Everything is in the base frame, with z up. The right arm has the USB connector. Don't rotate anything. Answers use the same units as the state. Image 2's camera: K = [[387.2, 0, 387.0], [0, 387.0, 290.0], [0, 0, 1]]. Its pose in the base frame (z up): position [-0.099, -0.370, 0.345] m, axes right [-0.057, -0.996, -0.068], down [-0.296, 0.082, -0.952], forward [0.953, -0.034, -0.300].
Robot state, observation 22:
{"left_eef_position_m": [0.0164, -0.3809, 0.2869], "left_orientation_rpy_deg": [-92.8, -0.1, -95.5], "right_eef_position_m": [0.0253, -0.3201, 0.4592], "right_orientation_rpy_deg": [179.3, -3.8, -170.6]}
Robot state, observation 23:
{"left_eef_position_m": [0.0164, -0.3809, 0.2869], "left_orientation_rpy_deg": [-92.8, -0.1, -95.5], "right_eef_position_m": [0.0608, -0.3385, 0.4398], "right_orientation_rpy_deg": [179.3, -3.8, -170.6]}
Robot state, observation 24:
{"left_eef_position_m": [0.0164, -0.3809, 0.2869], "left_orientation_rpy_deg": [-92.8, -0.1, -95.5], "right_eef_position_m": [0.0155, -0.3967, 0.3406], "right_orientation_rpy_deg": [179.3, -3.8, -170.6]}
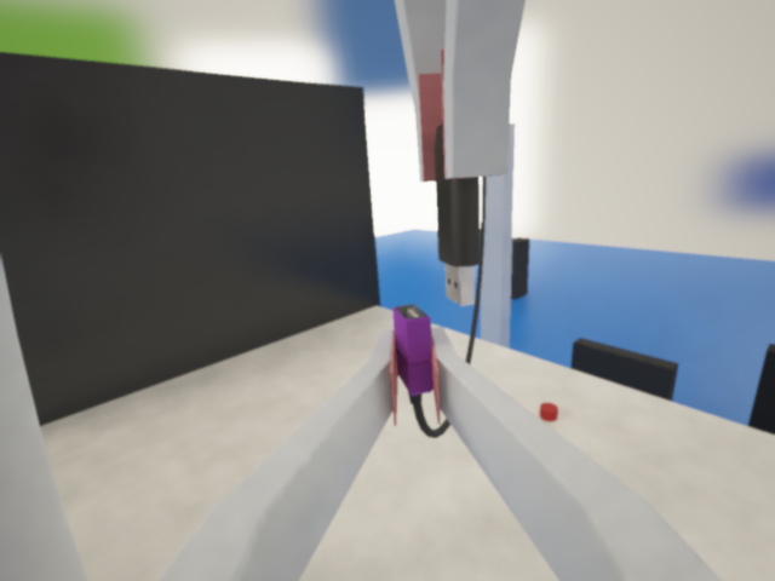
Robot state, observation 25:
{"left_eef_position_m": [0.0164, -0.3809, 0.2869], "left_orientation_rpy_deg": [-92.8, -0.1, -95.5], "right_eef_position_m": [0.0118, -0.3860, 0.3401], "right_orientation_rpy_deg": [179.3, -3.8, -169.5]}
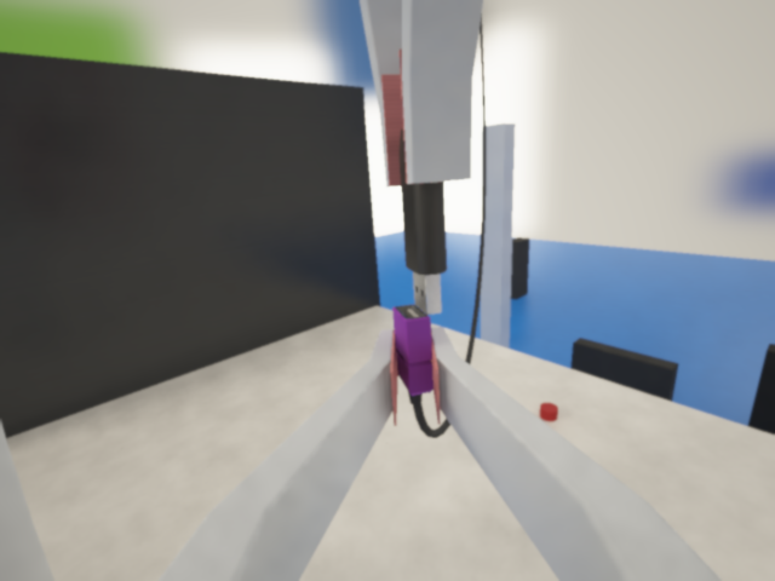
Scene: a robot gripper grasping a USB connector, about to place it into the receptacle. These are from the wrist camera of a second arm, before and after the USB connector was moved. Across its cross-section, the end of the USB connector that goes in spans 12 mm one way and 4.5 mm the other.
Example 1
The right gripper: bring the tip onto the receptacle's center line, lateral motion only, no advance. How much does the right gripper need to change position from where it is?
[-0.0008, 0.0053, 0.0001]
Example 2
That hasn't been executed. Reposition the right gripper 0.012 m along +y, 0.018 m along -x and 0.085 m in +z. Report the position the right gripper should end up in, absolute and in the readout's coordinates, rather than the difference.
[-0.0062, -0.3740, 0.4251]
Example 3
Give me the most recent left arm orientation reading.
[-92.8, -0.1, -95.5]
